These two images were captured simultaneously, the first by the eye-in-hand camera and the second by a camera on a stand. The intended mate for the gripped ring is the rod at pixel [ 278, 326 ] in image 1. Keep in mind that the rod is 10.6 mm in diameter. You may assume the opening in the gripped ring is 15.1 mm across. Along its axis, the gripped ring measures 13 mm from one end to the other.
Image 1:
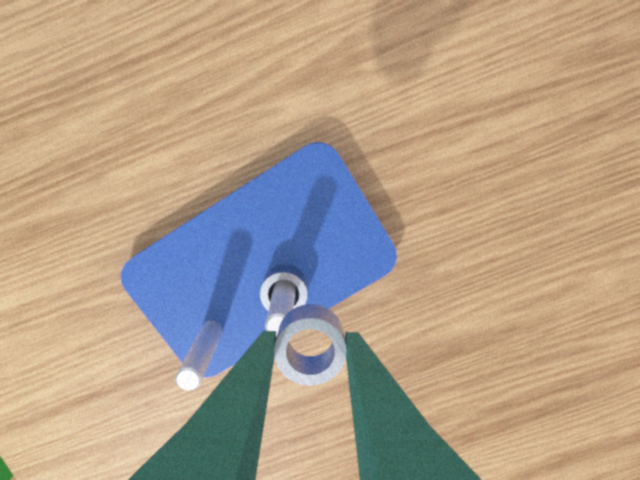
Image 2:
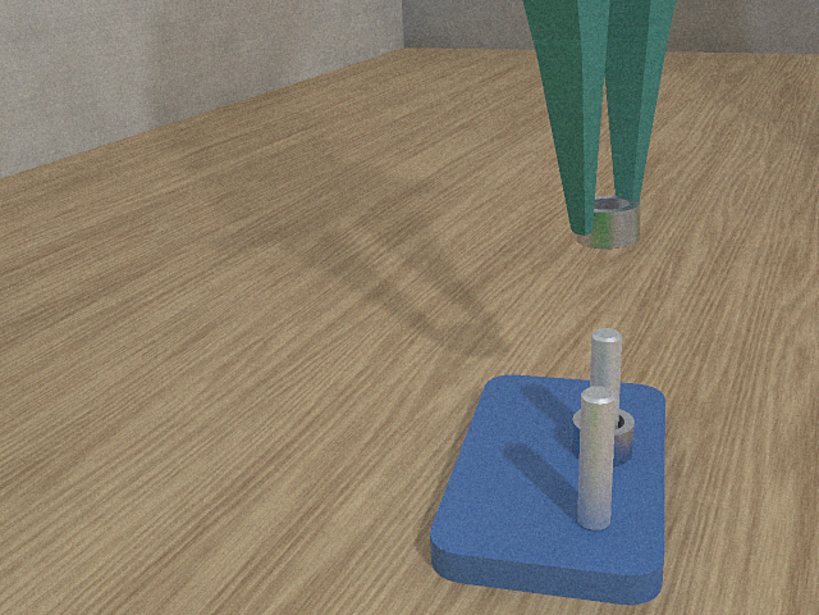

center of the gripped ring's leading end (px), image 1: [310, 335]
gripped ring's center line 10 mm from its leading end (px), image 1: [310, 347]
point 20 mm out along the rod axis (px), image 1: [273, 350]
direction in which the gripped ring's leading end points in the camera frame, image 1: [-0.01, -0.20, 0.98]
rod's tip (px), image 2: [606, 333]
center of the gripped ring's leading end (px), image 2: [608, 239]
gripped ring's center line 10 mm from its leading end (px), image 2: [607, 212]
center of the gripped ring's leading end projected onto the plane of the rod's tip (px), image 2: [605, 313]
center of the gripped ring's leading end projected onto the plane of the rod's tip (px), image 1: [311, 302]

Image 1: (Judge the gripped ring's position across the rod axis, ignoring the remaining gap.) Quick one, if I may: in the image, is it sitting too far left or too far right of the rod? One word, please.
right

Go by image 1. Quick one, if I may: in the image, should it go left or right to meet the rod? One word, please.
left

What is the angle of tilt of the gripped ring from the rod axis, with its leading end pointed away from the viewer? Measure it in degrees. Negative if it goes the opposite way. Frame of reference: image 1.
3

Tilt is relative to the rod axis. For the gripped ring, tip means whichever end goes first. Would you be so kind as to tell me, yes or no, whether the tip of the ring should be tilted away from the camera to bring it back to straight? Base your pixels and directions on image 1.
No

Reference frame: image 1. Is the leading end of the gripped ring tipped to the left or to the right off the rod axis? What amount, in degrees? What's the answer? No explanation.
0°

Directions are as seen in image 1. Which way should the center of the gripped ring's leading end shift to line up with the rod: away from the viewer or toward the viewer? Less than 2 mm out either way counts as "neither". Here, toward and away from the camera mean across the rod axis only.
away

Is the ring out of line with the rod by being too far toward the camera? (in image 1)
Yes

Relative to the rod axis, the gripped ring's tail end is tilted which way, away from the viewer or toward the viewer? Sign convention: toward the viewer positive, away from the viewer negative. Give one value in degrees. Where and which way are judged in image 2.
-2
